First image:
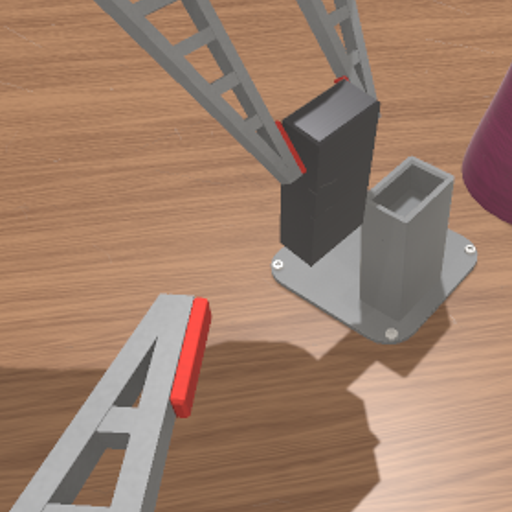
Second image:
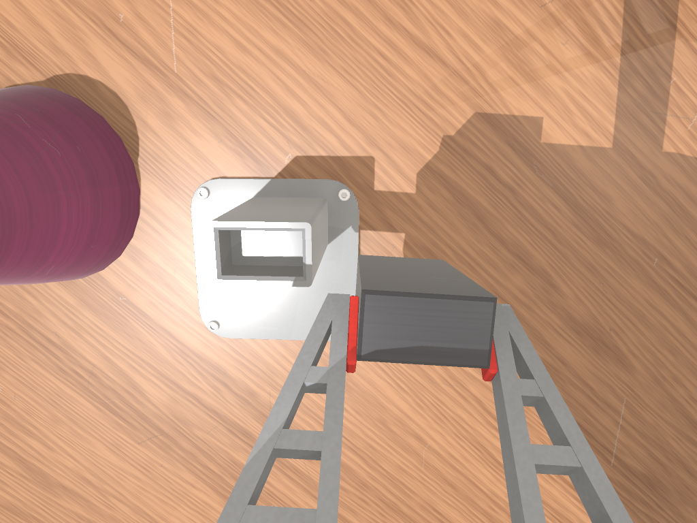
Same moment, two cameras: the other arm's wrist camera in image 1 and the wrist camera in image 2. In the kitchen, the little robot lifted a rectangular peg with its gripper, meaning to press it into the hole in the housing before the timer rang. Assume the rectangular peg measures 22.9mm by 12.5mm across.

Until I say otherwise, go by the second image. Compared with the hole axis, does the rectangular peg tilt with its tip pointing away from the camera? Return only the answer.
yes
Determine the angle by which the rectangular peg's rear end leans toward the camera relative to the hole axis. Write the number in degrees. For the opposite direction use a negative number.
8
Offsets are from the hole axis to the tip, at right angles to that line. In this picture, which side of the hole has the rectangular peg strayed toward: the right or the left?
It has strayed toward the right.
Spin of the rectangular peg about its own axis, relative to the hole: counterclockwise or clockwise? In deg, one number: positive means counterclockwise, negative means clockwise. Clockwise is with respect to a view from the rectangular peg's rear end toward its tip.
-3
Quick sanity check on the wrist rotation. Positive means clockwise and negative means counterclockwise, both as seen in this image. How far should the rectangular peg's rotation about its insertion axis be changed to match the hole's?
-3°
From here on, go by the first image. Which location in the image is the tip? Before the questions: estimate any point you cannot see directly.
[321, 234]
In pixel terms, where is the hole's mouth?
[408, 187]
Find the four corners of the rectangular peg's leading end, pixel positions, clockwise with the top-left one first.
[283, 244], [332, 205], [359, 225], [310, 265]
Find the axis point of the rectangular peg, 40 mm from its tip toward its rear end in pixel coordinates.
[330, 136]
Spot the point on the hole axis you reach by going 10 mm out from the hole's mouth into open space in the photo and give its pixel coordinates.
[410, 164]
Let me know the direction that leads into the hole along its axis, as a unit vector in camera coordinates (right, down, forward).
[-0.03, 0.69, 0.72]
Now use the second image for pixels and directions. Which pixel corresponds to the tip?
[398, 279]
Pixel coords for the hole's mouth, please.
[260, 254]
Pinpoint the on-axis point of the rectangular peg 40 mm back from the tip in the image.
[419, 316]
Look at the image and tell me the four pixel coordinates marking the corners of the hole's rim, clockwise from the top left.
[217, 230], [301, 231], [302, 277], [220, 276]
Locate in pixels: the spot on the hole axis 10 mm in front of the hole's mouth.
[251, 264]
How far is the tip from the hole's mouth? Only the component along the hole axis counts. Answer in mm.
5.1 mm
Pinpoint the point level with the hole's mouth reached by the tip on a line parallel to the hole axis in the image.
[397, 274]
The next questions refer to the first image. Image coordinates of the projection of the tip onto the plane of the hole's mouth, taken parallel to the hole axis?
[322, 246]
